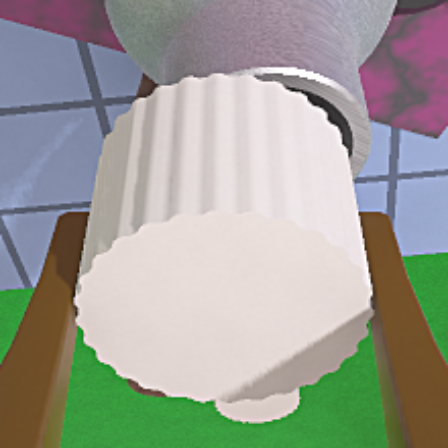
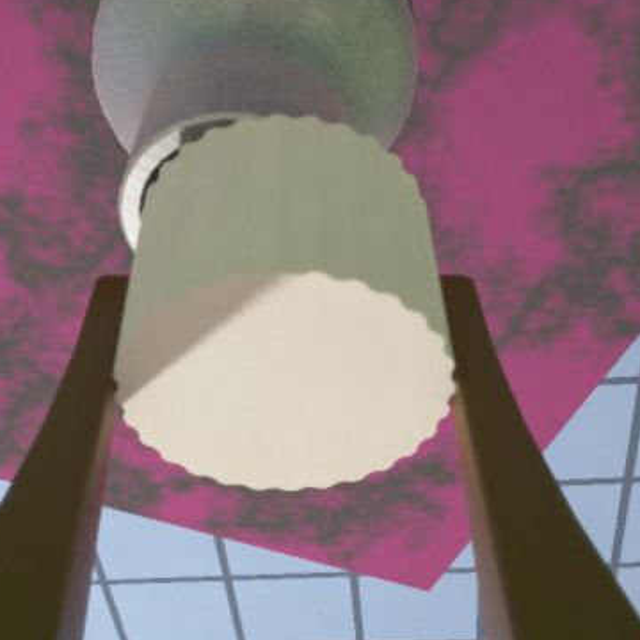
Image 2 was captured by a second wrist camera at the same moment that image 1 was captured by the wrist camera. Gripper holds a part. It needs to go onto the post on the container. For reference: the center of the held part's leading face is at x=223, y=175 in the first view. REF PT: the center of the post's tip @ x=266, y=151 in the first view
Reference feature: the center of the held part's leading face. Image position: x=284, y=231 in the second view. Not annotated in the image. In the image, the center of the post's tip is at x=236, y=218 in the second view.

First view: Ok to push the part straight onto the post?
Not yet. Tilt the part's rear end 5° farther from the camera, pivoting on its leading end. Move the part 6.7 mm right. Then slide it straight on.
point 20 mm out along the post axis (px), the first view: x=276, y=255
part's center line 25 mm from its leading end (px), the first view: x=223, y=306
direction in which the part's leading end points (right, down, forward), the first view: [0.00, -0.64, 0.77]
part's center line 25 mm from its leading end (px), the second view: x=284, y=380
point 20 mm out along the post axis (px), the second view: x=224, y=317
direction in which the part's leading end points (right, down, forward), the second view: [0.00, -0.64, 0.77]
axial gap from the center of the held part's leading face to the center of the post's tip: 4.0 mm
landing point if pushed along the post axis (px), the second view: x=285, y=214
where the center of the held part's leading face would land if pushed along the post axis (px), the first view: x=223, y=156
